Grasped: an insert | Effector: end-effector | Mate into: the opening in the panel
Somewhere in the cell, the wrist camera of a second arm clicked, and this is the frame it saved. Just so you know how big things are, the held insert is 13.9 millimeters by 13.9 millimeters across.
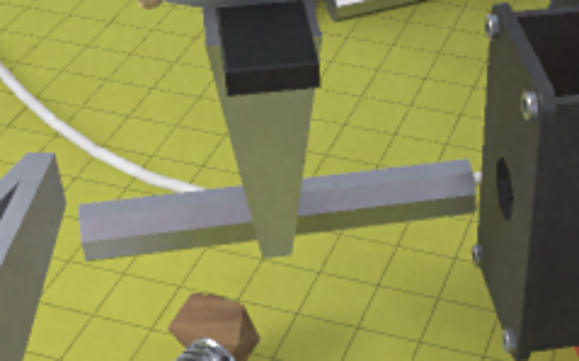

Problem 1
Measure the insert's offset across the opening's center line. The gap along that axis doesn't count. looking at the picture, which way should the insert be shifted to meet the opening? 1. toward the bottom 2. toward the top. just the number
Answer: 1
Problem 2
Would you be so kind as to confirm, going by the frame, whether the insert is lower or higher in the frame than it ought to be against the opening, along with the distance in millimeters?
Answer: Higher, 1.7 mm
